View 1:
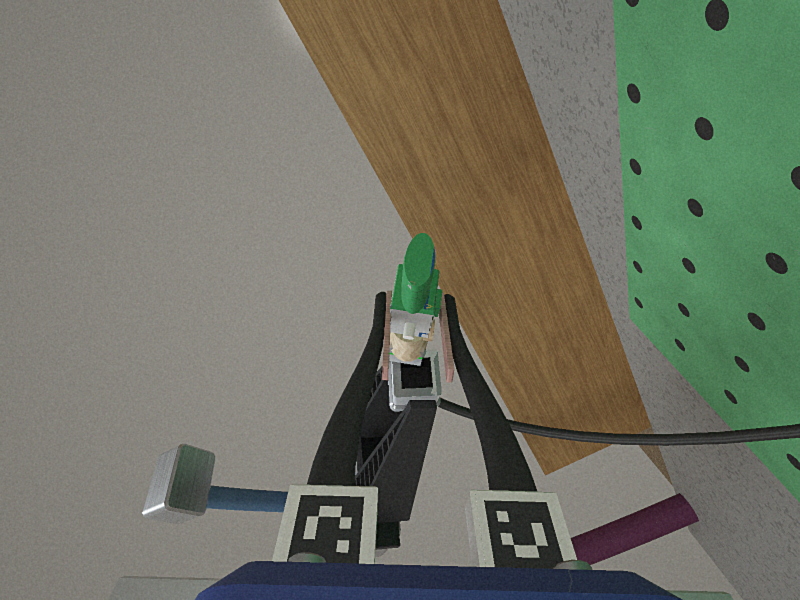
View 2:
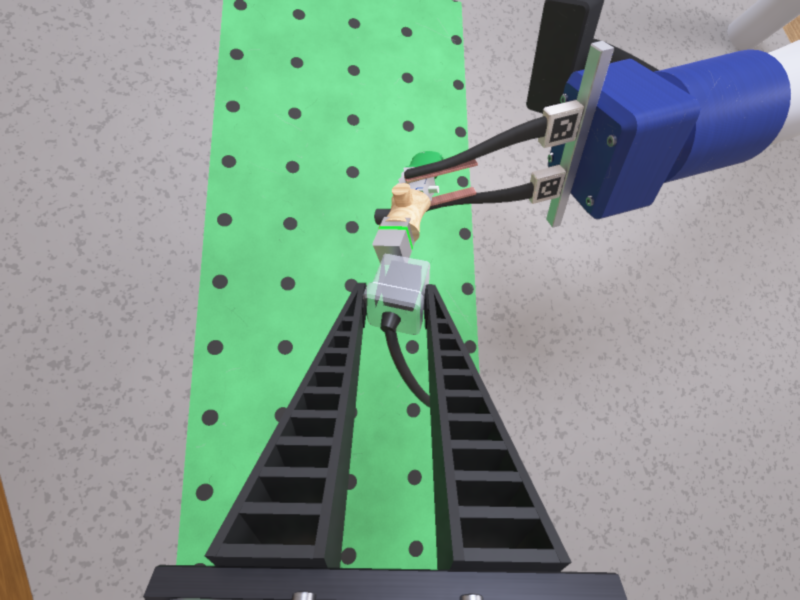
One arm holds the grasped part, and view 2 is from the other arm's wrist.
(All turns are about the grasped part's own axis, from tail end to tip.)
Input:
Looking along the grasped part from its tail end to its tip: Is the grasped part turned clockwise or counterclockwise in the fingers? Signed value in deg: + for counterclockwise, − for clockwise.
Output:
-7

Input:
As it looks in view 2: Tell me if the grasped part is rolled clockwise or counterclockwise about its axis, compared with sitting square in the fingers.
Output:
Counterclockwise

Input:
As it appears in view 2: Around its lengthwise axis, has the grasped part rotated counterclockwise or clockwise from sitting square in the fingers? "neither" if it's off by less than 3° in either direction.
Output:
Counterclockwise

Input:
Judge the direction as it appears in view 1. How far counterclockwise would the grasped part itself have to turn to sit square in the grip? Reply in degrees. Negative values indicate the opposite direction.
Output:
7

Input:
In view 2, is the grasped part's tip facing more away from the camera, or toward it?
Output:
Toward
